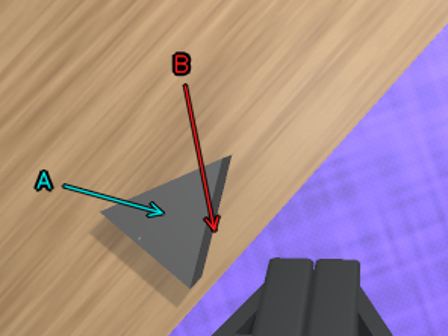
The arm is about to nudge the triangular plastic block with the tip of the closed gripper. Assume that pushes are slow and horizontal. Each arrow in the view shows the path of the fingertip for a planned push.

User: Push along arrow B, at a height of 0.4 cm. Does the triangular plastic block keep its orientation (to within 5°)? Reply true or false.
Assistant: false
